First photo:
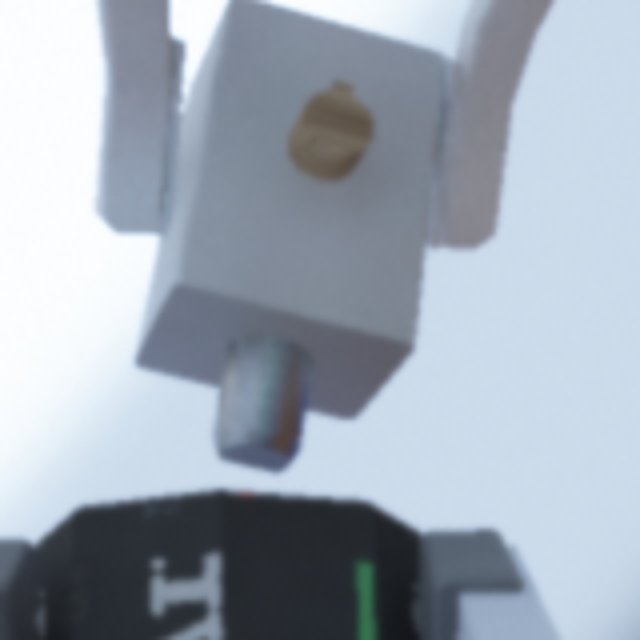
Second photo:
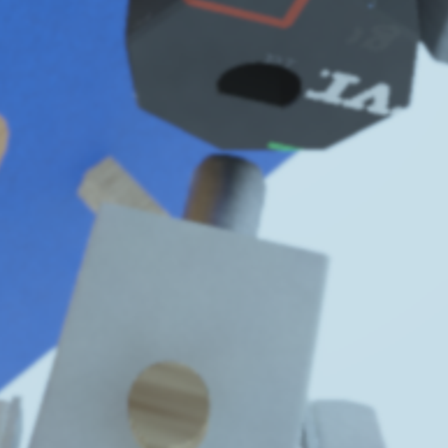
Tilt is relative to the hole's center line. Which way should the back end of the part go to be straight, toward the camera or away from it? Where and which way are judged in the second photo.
Toward the camera, by 6°.
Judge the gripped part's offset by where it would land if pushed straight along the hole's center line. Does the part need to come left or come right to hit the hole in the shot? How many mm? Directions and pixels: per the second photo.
Right, 3 mm
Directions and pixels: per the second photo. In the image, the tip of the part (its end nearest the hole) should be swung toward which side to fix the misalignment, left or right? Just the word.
left
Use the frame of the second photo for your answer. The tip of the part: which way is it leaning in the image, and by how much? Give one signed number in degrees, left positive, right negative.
-11°
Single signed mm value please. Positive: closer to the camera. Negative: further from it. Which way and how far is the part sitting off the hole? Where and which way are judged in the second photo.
-4
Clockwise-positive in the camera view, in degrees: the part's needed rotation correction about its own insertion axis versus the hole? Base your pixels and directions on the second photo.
17°
